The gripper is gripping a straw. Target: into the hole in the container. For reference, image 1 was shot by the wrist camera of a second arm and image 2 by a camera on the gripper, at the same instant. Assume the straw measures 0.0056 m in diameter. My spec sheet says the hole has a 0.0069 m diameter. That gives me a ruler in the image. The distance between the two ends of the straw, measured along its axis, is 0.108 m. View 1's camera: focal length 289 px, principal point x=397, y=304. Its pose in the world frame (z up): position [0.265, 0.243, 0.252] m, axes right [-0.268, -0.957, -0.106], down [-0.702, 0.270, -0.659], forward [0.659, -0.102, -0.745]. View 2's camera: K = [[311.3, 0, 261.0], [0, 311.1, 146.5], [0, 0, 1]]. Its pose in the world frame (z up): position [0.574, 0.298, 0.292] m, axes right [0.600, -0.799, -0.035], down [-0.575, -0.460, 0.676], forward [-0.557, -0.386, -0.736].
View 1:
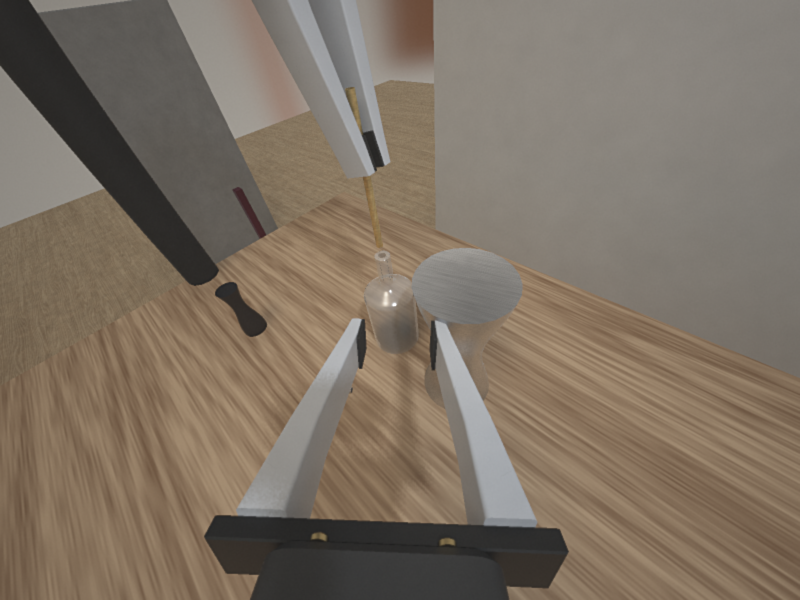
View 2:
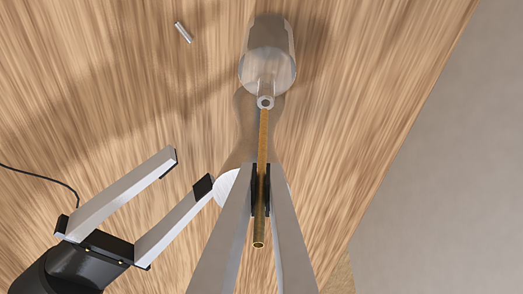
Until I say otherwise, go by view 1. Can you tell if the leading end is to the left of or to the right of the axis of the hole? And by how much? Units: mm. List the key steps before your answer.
Leading end at x=379, y=245, hole at x=382, y=255
Gap along the axis ≈ 10.6 mm
Pushed straight in, it lands at x=381, y=255
Its miss has a component of 0.6 px to the left
Scale that way ≈ 1.15 px/mm
Offset = 0.6 / 1.15 = 0.5 mm
So: Left, 0.5 mm
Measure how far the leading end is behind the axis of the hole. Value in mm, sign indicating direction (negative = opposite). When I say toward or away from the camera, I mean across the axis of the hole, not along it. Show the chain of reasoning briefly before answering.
View 1: leading end at x=379, y=245, hole at x=382, y=255
View 2: leading end at x=264, y=111, hole at x=265, y=103
Let g be the gap along the axis, d the offset away from view 1's camera, and s the offset to the right in view 1
s ≈ -0.5 mm
In view 1 it looks 8.2 mm out along the axis: 0.79 g + 0.62 d = 8.2
In view 2 it looks 6.0 mm out along the axis: 0.57 g - 0.61 d + 0.55 s = 6.0
Solving: g = 10.6 mm, d = -0.3 mm
So: -0.3
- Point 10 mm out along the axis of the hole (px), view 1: x=380, y=246
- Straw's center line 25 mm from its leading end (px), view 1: x=374, y=219
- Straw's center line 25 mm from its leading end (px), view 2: x=263, y=133
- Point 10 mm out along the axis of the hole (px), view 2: x=265, y=110
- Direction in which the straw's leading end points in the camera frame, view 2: [0.03, -0.68, 0.74]
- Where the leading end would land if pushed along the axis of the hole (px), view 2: x=264, y=102
